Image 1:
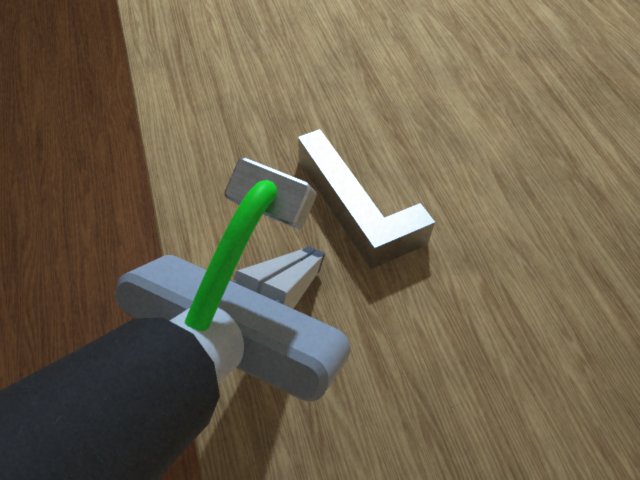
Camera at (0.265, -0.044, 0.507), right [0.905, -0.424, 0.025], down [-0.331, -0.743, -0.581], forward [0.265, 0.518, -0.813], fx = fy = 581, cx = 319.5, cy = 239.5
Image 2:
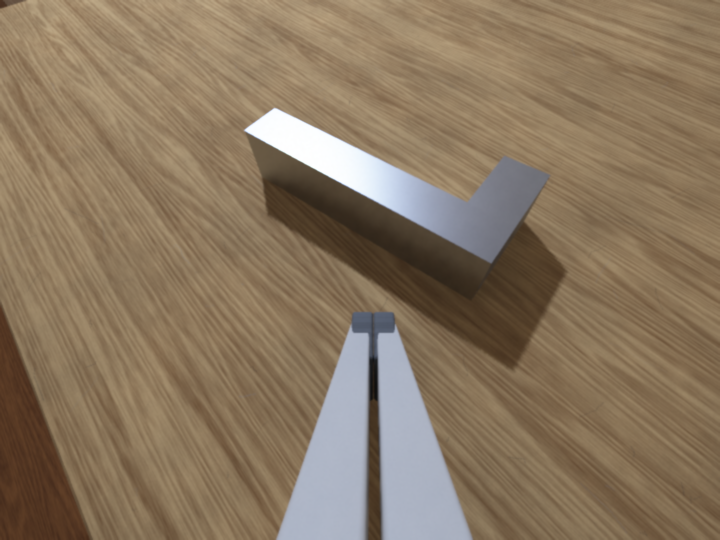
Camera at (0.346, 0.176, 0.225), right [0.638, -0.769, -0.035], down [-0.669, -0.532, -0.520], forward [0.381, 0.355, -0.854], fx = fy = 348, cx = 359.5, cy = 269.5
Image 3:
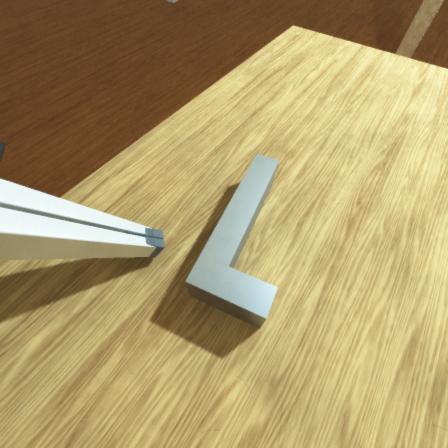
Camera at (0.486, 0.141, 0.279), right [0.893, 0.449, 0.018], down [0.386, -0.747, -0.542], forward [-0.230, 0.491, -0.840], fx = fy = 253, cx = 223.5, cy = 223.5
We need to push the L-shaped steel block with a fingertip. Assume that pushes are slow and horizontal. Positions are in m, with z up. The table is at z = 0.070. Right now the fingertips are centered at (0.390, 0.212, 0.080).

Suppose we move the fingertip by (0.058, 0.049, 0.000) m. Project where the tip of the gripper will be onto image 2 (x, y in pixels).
(369, 200)

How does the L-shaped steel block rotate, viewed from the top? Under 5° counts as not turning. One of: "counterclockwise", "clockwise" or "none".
clockwise

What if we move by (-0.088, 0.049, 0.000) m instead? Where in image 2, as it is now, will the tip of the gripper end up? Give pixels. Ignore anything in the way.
(135, 422)
